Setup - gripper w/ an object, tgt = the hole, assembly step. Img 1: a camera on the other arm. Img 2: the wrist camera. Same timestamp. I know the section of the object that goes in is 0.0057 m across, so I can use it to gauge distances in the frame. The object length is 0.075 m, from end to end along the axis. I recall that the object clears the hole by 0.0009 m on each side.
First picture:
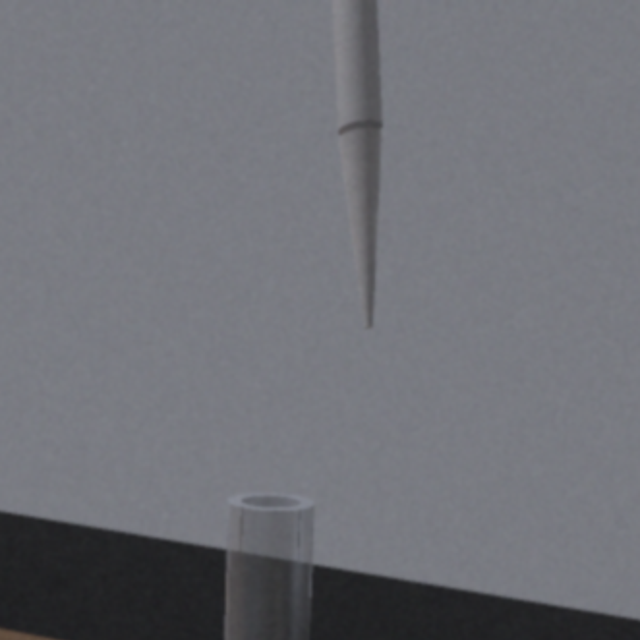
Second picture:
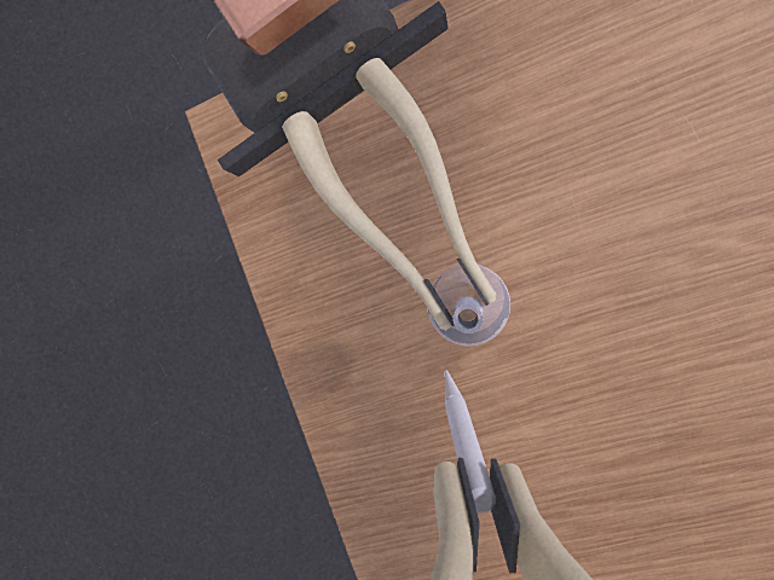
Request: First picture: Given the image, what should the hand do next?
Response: Swing the object's tail end 4 degrees to the right and 11 degrees toward the viewer, pivoting on its leading end. Move the object 11.5 mm to the left and 12.3 mm toward the viewer. Then guide it straight in.
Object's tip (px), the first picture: (368, 327)
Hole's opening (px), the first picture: (271, 501)
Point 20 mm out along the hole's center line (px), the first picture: (275, 343)
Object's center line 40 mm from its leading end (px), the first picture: (356, 34)
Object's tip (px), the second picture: (446, 372)
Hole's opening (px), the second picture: (467, 318)
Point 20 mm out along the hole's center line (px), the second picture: (467, 325)
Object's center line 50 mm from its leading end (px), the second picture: (466, 444)
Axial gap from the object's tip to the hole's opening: 21.8 mm
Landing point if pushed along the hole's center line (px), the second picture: (448, 360)
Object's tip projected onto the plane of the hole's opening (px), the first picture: (360, 487)

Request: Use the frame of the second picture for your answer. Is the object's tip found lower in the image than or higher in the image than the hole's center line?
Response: Lower

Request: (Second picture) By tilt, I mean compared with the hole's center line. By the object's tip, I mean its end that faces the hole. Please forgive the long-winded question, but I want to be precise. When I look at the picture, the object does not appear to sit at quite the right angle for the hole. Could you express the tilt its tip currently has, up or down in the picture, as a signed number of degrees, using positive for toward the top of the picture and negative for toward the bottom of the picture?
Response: +9°
